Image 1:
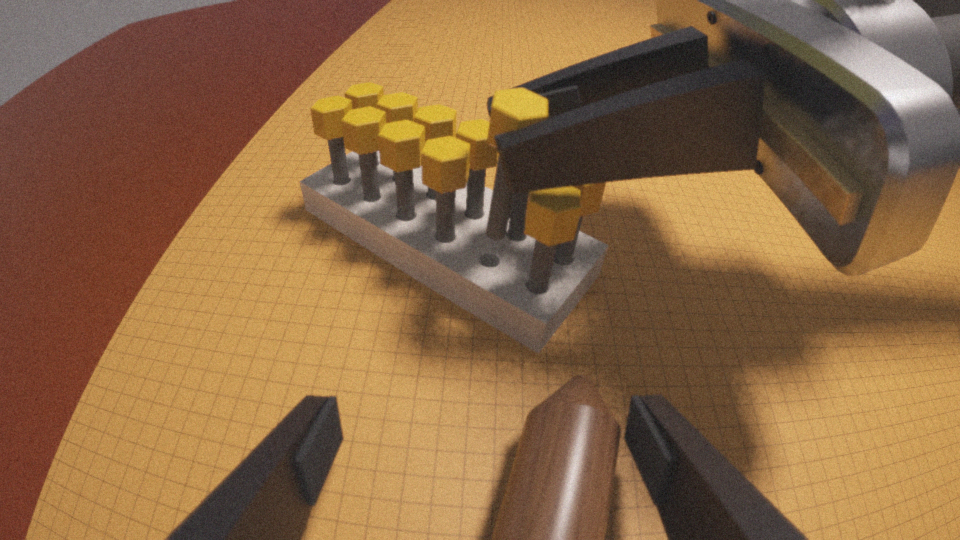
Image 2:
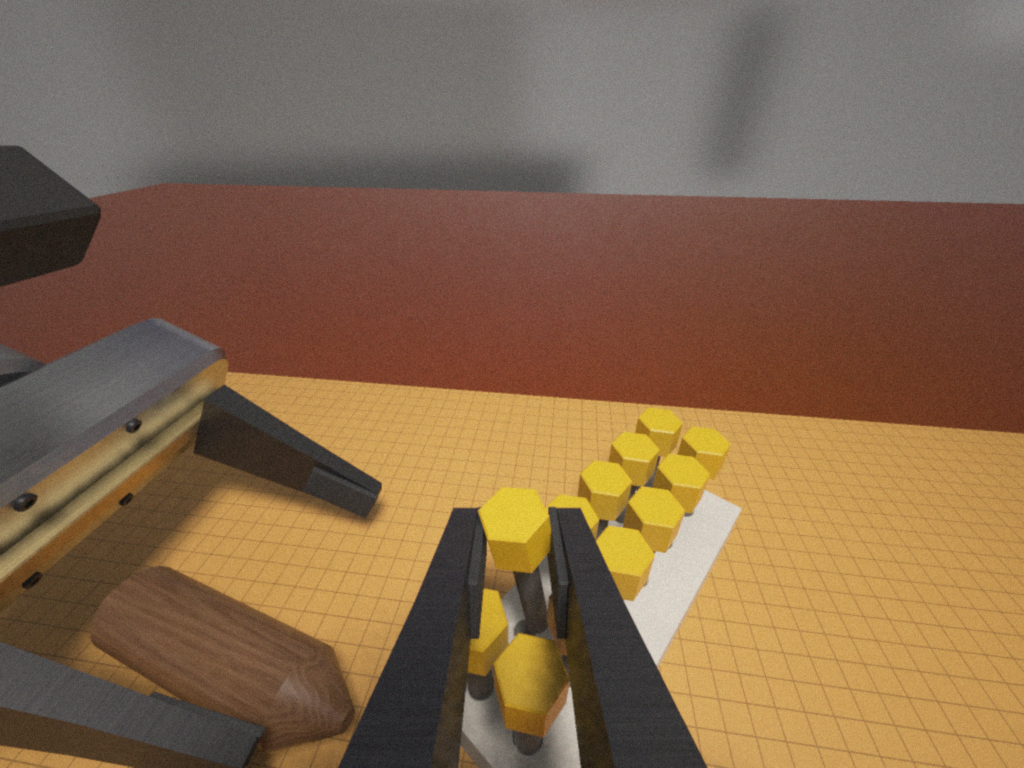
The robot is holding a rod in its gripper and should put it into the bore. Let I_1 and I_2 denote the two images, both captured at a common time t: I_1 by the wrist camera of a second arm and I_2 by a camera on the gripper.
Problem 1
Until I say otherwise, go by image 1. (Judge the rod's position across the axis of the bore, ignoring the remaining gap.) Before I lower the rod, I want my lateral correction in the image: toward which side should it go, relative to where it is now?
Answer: The left.
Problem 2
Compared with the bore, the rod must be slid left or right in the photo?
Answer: Left
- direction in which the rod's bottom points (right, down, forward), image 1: [-0.10, 0.60, 0.79]
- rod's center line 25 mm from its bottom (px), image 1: (505, 184)
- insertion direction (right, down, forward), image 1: [-0.05, 0.71, 0.71]
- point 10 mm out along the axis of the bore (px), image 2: (525, 615)
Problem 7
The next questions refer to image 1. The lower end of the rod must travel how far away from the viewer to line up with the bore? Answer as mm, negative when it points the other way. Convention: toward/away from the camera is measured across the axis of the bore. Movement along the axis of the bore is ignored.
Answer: -4.2
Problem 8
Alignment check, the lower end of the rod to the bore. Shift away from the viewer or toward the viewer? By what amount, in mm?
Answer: toward, 4.2 mm
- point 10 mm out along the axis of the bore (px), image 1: (491, 240)
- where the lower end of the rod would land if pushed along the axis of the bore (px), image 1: (493, 252)
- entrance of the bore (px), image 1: (489, 259)
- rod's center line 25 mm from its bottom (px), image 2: (528, 581)
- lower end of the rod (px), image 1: (495, 232)
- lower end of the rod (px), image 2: (537, 621)
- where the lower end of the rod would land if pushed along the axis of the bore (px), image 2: (536, 637)
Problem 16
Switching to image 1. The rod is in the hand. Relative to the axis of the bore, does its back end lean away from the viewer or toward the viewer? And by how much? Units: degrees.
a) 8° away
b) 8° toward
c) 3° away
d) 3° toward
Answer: b
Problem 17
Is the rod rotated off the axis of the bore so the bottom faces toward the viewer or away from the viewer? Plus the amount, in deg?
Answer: away, 8°
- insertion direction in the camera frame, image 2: [0.00, 0.84, 0.55]
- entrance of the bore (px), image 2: (525, 630)
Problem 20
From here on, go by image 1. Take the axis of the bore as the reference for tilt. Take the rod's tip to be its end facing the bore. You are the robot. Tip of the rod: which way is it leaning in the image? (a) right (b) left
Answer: b
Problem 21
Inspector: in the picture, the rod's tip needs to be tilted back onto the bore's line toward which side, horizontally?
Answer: Right
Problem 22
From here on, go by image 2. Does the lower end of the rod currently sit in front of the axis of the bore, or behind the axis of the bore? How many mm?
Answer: in front, 1.8 mm
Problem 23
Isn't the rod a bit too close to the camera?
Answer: Yes
